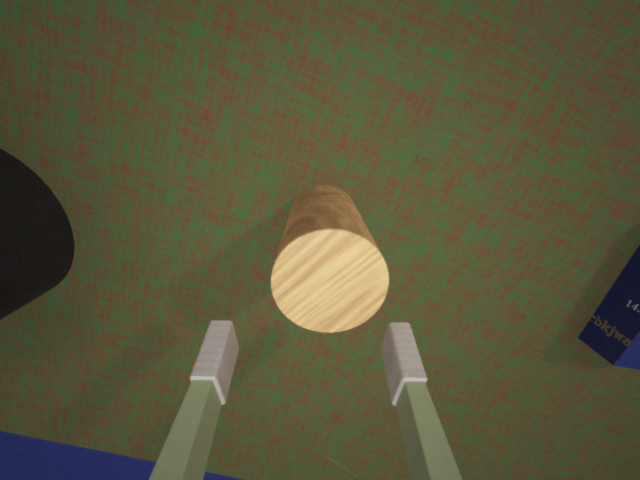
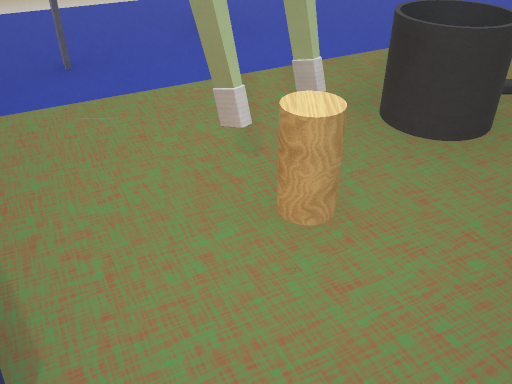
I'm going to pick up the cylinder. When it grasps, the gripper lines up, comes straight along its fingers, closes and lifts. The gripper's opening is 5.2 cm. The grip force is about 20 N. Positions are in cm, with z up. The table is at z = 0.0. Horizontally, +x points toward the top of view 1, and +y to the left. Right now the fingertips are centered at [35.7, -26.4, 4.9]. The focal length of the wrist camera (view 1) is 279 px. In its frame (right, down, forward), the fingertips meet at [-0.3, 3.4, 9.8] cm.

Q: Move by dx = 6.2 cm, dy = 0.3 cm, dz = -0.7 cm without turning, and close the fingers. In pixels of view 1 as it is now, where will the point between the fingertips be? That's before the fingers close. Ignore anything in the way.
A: [299, 148]

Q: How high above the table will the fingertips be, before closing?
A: 4.2 cm

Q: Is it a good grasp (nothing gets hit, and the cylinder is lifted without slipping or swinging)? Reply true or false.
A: false

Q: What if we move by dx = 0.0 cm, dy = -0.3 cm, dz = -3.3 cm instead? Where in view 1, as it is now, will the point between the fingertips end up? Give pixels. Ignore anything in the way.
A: [318, 286]
